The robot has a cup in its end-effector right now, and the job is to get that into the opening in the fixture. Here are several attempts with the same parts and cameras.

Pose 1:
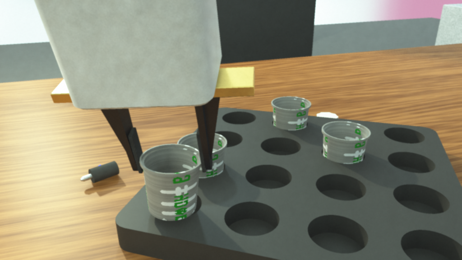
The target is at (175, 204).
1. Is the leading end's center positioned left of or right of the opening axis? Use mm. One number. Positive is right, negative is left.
-2.2
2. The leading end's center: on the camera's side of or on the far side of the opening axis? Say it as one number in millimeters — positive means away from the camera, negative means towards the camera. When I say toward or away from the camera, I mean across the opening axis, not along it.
-7.1
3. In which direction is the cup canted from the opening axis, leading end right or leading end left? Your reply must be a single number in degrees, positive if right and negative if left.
-3
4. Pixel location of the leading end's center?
(172, 205)
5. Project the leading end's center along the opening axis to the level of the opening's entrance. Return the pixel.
(173, 210)

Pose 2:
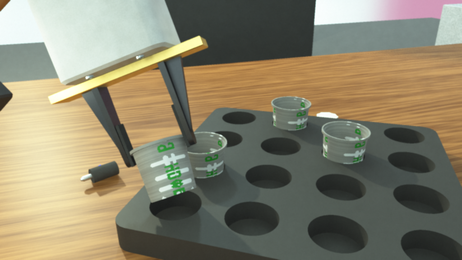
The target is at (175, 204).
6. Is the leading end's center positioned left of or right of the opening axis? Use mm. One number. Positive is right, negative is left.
-0.5
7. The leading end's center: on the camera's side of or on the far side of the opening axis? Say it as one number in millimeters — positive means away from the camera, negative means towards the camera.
-2.3
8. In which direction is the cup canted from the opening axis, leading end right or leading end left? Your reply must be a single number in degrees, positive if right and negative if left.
13
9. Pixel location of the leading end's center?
(174, 194)
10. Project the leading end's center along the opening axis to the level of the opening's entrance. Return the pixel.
(175, 206)

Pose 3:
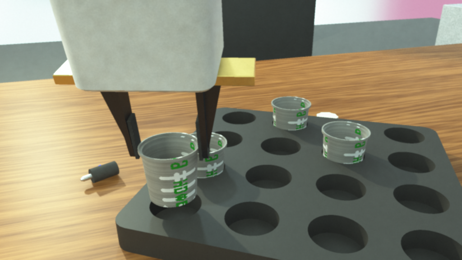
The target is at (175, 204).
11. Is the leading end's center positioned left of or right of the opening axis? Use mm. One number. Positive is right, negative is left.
-0.9
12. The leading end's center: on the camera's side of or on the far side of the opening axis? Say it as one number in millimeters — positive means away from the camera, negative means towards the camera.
-1.9
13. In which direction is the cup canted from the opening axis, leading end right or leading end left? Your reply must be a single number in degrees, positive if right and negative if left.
0
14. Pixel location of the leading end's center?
(173, 193)
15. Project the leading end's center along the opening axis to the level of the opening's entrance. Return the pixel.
(174, 205)

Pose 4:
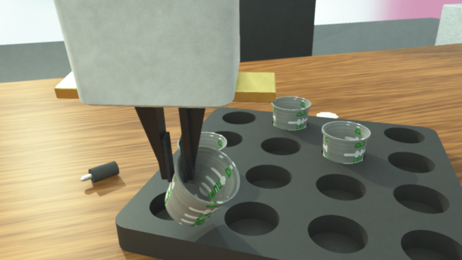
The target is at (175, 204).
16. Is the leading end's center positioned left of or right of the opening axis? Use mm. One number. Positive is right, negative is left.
8.5
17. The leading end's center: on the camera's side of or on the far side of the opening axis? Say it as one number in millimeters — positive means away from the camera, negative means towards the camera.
-16.9
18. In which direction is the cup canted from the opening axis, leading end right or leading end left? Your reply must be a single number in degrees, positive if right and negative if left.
-20
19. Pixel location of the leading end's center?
(188, 203)
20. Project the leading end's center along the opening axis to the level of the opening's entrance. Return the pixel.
(189, 218)

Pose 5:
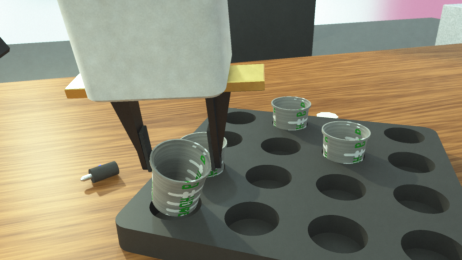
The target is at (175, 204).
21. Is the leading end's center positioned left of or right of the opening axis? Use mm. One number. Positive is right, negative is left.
0.0
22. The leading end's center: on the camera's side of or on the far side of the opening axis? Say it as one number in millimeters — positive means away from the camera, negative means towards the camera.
0.1
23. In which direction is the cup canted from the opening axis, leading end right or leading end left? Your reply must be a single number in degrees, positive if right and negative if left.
-9
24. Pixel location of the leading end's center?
(175, 197)
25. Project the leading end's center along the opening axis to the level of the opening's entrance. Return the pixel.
(175, 204)

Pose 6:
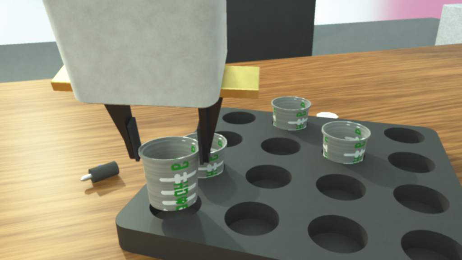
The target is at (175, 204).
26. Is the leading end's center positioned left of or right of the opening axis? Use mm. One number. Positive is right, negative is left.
-1.0
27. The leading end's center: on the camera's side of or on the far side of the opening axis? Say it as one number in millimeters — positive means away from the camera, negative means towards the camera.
-6.1
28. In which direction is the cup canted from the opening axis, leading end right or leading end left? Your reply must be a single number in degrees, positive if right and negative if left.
-1
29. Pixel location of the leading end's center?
(173, 198)
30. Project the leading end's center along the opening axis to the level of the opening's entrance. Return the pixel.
(174, 209)

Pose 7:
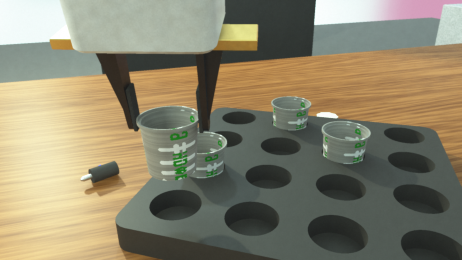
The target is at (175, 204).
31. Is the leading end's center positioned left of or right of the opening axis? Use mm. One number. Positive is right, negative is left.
0.0
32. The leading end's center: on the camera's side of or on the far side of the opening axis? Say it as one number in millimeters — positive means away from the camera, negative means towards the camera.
0.0
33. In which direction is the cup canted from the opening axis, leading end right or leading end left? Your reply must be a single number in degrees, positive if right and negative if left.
0
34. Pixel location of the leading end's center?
(172, 168)
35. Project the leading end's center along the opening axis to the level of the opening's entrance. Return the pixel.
(175, 204)

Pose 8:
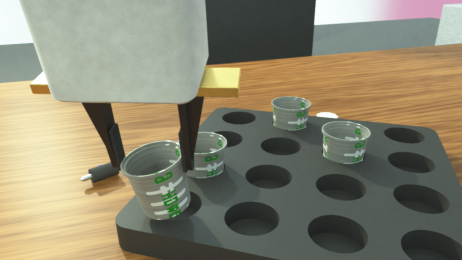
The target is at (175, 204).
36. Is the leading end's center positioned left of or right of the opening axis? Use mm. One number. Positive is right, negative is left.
-5.4
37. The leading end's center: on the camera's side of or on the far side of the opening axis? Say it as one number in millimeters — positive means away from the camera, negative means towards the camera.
-8.6
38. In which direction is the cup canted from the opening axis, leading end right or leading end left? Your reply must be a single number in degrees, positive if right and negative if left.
10
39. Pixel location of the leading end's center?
(167, 203)
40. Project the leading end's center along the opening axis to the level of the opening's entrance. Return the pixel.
(168, 212)
